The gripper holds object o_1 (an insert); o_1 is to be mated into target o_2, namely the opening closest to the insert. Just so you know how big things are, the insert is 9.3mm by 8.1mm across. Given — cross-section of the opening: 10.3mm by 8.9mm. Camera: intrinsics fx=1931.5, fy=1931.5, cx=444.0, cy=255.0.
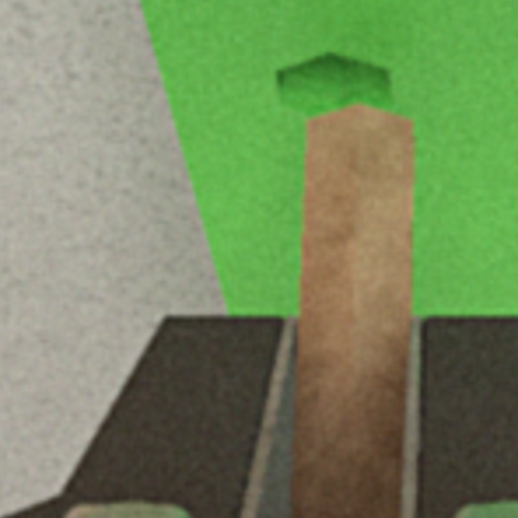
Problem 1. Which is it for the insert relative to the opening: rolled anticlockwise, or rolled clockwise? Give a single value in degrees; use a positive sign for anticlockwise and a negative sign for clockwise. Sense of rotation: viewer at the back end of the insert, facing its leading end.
-1
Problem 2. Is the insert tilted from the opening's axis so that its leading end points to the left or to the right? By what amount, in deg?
0°
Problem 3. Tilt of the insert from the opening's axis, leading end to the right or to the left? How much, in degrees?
0°
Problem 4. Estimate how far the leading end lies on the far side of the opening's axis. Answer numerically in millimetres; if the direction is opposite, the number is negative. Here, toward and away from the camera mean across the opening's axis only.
-0.3
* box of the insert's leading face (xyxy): [307, 105, 414, 164]
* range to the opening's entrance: 15.2 cm
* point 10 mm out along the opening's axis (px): (331, 200)
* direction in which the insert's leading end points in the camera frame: [0.00, -0.89, 0.46]
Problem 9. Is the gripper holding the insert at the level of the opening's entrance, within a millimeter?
no
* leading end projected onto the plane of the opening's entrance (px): (362, 87)
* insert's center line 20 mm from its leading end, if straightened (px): (355, 373)
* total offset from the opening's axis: 2.1 mm
